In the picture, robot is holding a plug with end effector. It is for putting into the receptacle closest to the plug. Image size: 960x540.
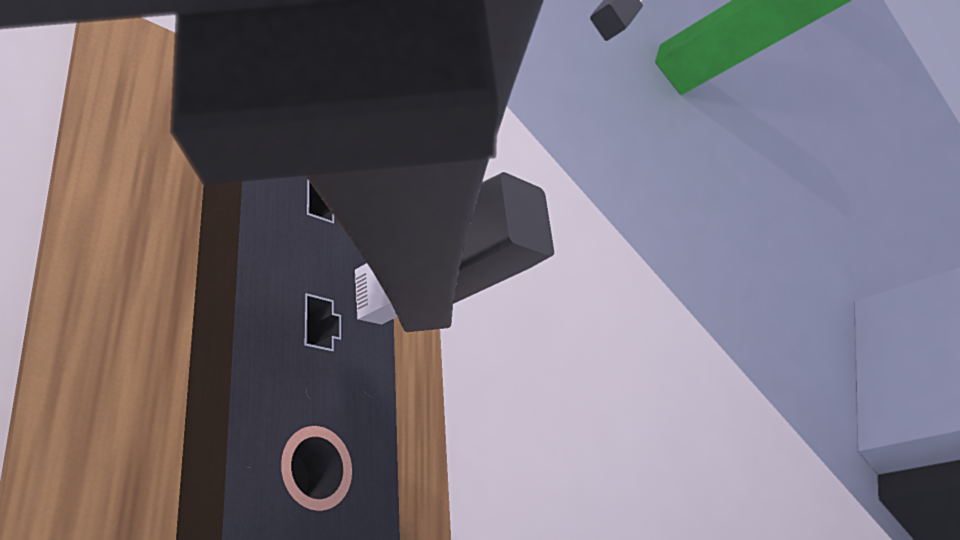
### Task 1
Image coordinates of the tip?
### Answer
x=367, y=297
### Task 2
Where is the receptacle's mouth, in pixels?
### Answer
x=319, y=322
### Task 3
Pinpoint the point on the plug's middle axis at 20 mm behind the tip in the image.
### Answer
x=428, y=265
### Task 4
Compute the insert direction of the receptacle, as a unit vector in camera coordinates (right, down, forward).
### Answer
[-0.69, 0.34, 0.64]
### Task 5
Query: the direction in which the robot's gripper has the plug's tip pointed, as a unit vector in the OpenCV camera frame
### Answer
[-0.71, 0.35, 0.61]
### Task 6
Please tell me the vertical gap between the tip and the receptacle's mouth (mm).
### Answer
18.4 mm
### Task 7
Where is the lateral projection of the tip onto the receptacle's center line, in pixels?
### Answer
x=367, y=297
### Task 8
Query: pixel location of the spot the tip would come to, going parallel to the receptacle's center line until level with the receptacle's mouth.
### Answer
x=319, y=322
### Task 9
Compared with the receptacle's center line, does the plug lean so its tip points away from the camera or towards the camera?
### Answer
towards
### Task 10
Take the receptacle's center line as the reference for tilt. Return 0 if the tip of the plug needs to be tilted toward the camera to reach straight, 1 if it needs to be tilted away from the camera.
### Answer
1
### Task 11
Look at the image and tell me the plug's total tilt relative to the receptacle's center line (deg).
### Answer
1.5°
